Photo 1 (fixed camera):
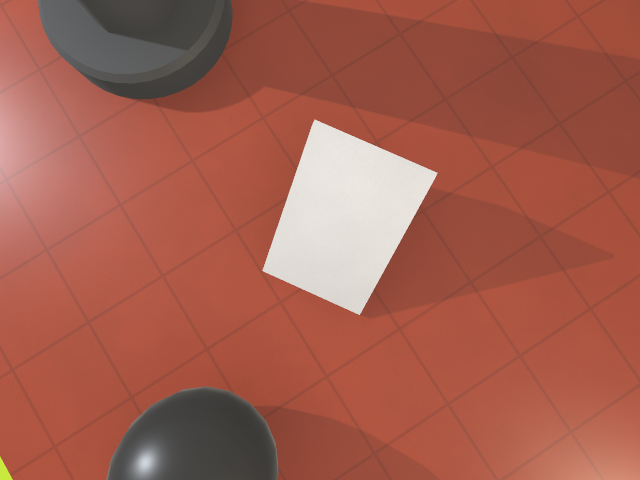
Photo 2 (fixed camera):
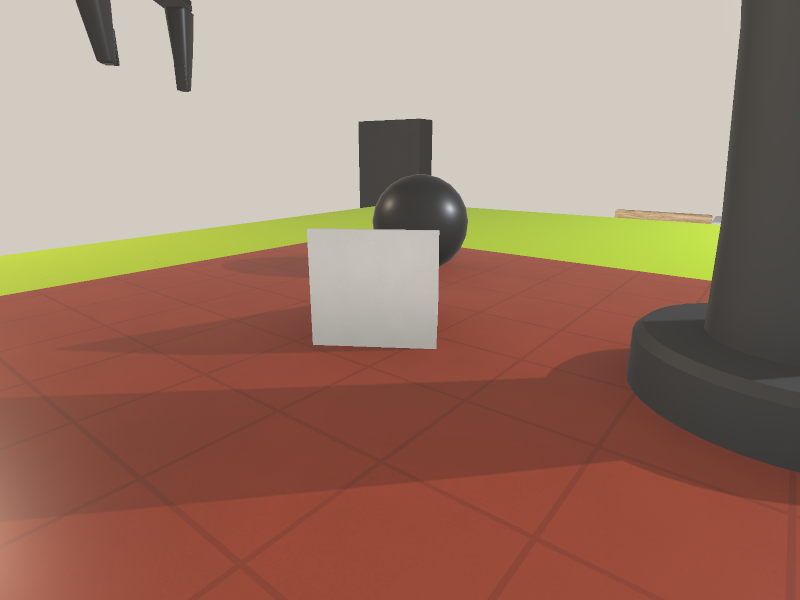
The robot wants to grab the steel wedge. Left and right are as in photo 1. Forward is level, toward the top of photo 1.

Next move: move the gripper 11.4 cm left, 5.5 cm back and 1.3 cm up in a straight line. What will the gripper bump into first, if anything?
Nothing
